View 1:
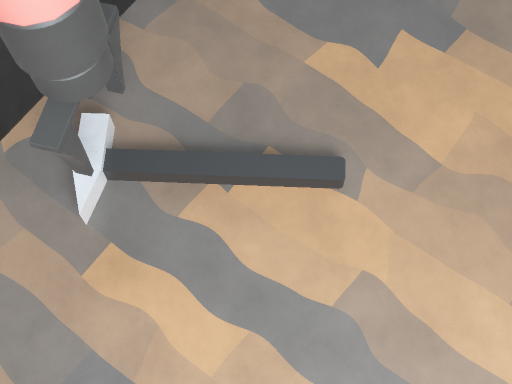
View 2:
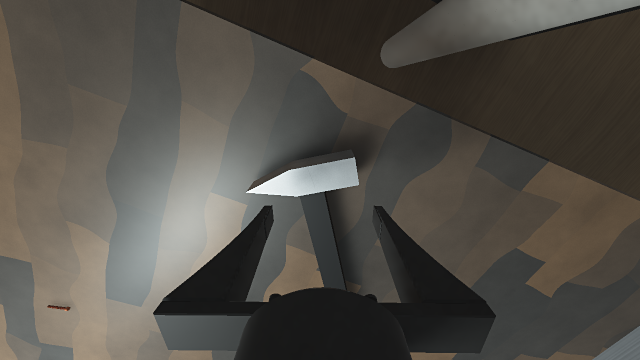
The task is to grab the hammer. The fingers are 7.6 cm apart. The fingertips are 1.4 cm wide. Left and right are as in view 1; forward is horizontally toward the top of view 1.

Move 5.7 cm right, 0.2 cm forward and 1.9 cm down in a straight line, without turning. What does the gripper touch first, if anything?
Nothing
